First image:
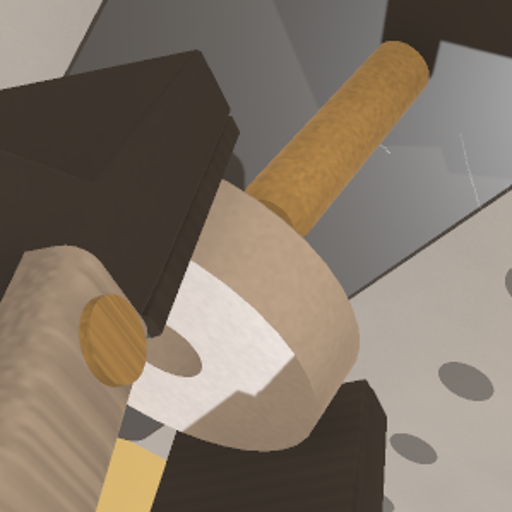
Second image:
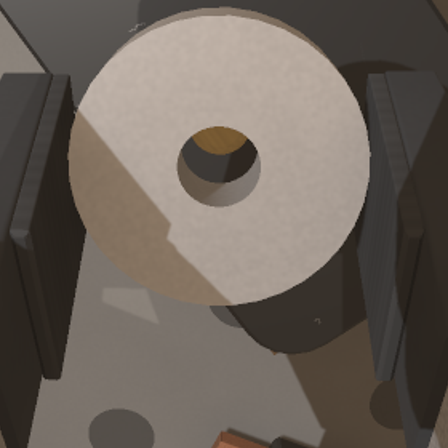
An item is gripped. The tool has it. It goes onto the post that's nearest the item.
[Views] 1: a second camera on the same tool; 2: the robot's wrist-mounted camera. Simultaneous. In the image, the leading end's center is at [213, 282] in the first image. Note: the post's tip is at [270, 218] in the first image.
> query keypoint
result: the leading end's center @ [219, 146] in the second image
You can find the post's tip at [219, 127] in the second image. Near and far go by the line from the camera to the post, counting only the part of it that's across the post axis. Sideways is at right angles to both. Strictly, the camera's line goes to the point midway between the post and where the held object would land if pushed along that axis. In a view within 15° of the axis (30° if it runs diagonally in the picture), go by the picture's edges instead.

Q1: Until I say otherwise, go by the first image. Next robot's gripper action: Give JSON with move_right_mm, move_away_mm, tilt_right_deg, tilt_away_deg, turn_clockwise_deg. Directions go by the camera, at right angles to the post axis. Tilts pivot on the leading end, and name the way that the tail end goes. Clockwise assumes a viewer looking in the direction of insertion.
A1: {"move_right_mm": 0.2, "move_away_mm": -0.1, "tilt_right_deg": 0, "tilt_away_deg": 0, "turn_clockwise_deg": 0}
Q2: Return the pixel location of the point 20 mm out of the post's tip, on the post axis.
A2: [148, 359]
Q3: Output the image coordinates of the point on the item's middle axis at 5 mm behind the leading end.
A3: [181, 318]
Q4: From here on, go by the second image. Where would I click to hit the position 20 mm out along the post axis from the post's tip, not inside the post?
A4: [218, 173]
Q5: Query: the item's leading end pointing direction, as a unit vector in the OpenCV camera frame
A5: [0.04, -0.18, 0.98]
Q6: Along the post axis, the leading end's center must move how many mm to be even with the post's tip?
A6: 10 mm
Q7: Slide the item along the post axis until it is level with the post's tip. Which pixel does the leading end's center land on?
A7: [220, 125]
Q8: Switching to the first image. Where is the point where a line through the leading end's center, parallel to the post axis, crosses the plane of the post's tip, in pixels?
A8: [269, 218]
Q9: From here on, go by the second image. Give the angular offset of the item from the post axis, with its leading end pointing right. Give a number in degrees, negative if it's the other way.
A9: 0
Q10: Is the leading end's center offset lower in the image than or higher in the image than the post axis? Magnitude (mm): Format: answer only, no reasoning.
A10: 0 mm
